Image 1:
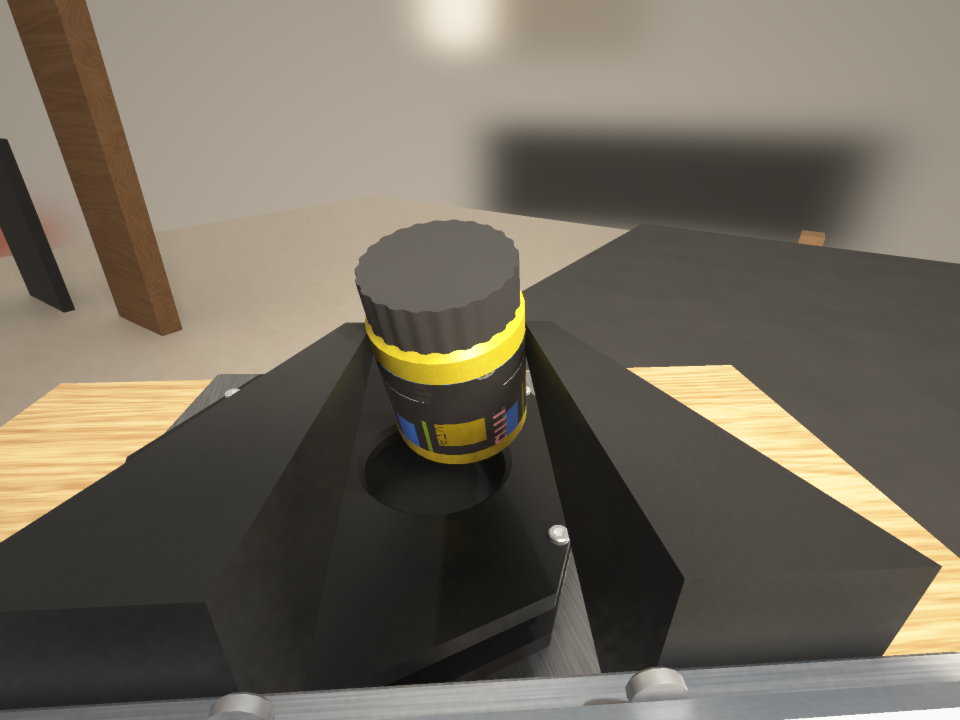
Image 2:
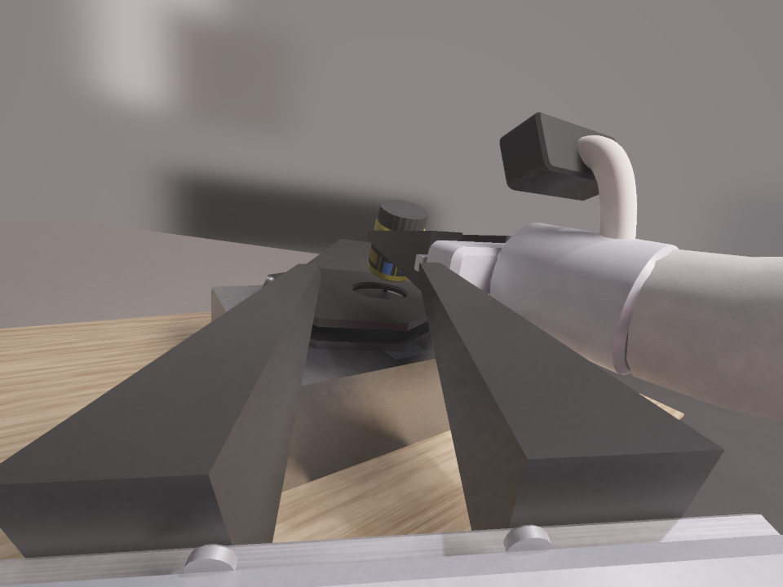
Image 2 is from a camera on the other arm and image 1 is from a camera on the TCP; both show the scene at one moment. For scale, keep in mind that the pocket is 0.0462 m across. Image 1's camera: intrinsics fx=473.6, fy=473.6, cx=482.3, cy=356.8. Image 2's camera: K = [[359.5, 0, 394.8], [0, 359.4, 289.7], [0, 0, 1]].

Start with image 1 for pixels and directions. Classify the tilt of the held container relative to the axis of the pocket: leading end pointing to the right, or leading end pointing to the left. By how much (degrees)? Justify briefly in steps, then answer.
Leading end at [462, 412]
50 mm back along its center line: [440, 281]
If it were straight, that would be at [462, 256]
The difference has a component of 22.8 px to the left
At about 3.94 px/mm, that's 22.8 / 3.94 = 5.8 mm
Its top leans asin(5.8 / 50) = 7° that way, so its leading end points to the right
Answer: Right, 7°
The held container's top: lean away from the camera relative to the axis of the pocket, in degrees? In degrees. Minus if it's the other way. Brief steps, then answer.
If it were straight, the held container would be seen about 56° from end-on
It's seen about 40° from end-on
Its top leans 56 - 40 = 16° nearer to the camera, so its leading end points further from the camera
Answer: -16
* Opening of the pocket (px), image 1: [435, 458]
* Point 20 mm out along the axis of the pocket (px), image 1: [434, 407]
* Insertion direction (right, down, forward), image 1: [-0.02, 0.89, 0.46]
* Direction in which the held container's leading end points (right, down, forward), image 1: [0.08, 0.71, 0.70]
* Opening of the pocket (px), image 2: [380, 290]
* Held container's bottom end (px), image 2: [390, 270]
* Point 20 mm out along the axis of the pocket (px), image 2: [382, 267]
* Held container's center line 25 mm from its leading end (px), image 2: [396, 244]
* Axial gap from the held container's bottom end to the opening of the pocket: 17.3 mm
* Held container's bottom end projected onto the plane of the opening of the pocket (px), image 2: [387, 289]
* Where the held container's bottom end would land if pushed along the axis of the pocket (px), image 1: [462, 456]
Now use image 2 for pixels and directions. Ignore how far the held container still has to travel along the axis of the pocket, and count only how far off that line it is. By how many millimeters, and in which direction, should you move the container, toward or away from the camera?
5.6 mm toward the camera
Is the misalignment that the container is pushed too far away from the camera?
Yes
